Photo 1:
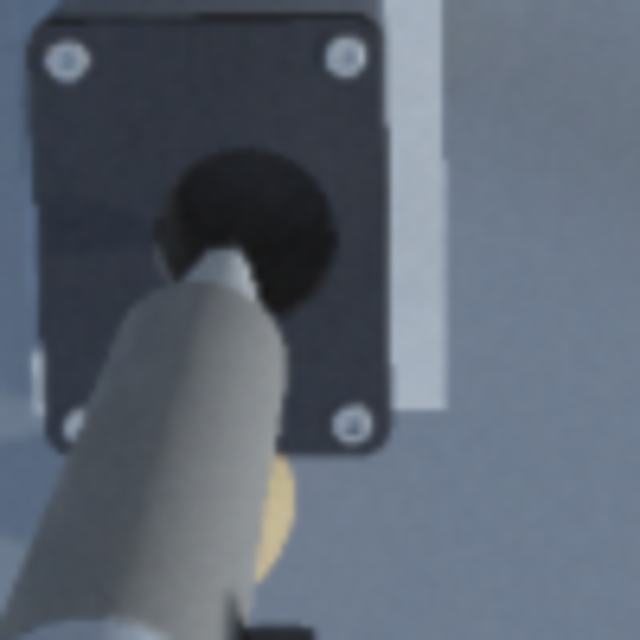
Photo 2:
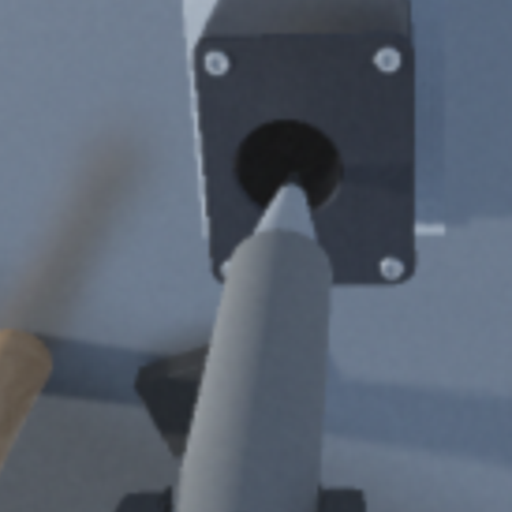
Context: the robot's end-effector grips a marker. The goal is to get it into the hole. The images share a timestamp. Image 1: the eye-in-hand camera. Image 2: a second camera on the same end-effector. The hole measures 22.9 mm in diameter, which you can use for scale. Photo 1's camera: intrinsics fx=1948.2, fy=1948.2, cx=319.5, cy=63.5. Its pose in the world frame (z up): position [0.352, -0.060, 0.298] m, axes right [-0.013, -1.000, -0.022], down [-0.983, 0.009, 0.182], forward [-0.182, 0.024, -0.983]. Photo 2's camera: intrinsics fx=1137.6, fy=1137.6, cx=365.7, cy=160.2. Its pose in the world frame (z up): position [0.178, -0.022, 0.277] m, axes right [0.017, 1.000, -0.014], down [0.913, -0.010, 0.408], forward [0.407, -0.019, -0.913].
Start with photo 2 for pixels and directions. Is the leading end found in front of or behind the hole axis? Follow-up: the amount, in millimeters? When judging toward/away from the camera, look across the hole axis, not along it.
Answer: 0 mm
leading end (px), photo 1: (231,245)
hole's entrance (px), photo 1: (245,238)
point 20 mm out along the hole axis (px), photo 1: (235,282)
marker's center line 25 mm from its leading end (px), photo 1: (215,306)
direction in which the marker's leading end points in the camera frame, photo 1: [0.04, -0.20, 0.98]
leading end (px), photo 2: (294,176)
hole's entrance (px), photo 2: (288,170)
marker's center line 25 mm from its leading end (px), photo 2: (287,227)
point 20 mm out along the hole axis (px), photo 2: (280,211)
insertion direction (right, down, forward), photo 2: [0.01, -0.41, 0.91]
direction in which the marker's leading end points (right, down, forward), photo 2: [0.00, -0.39, 0.92]
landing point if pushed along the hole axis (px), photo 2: (295,170)
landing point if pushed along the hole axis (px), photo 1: (233,238)
